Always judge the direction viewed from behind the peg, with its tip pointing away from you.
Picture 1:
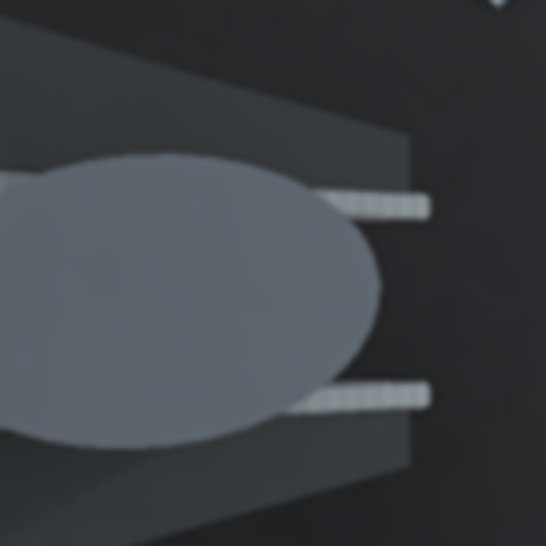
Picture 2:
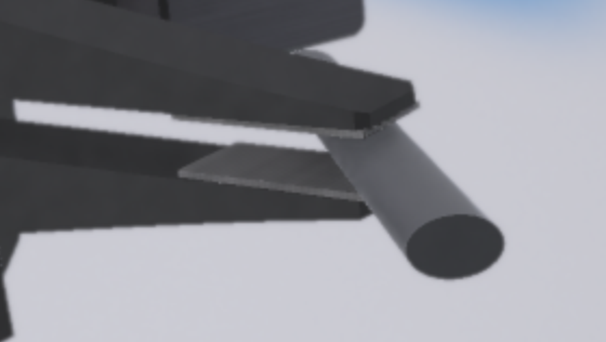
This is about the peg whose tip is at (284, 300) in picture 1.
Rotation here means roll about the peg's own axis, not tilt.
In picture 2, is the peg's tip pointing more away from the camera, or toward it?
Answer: Toward
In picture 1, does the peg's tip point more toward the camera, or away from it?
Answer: Away
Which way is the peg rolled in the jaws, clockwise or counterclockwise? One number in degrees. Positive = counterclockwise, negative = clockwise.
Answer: +6
